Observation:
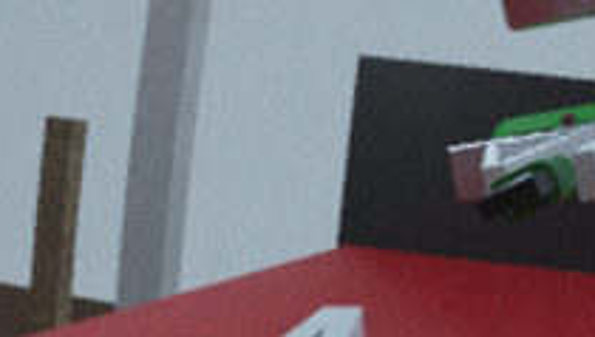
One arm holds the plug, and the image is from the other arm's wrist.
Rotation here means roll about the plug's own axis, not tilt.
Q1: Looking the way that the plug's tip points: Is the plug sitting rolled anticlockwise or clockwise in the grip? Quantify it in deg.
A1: 16° clockwise

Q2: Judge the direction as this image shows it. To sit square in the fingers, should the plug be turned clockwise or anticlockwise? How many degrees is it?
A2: 16° clockwise
